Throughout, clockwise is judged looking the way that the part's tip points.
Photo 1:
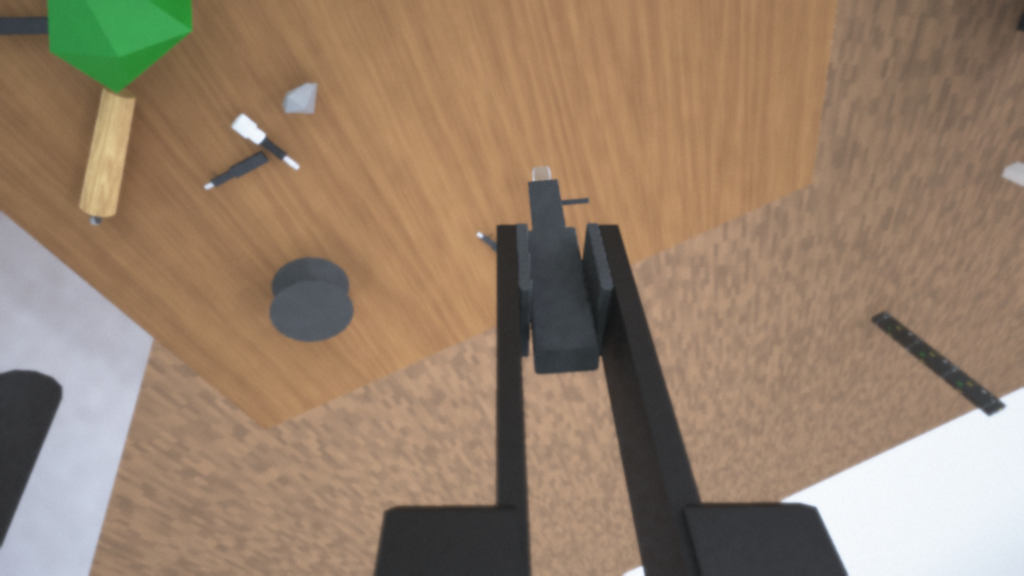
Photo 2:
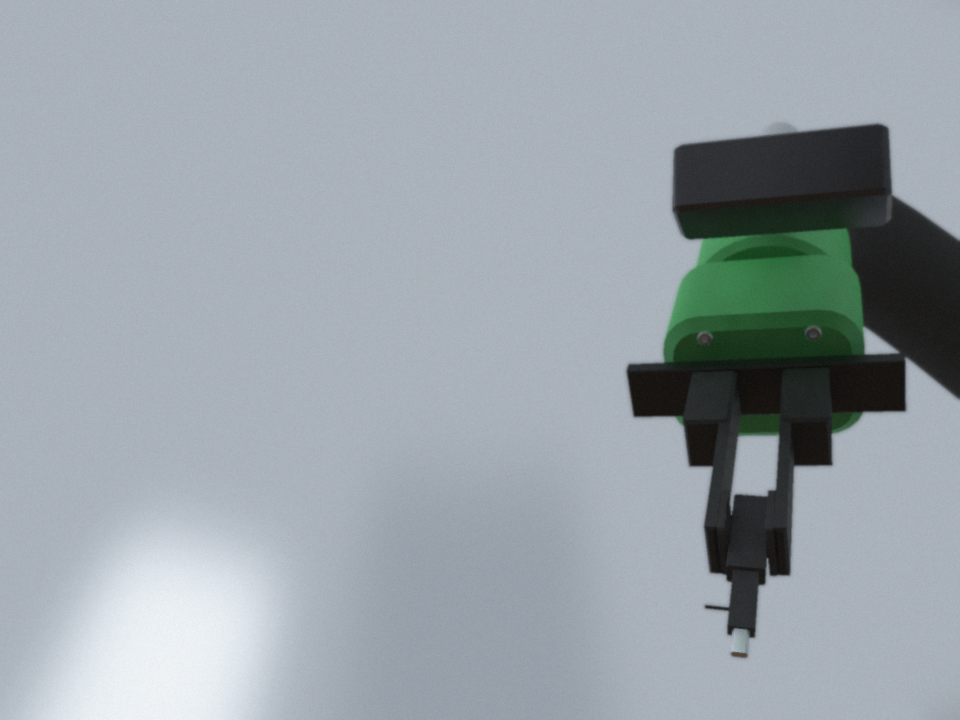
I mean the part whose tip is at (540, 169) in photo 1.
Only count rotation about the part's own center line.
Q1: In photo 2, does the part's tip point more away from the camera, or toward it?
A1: Toward
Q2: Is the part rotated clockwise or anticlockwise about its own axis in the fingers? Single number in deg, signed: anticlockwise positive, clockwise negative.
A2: 5
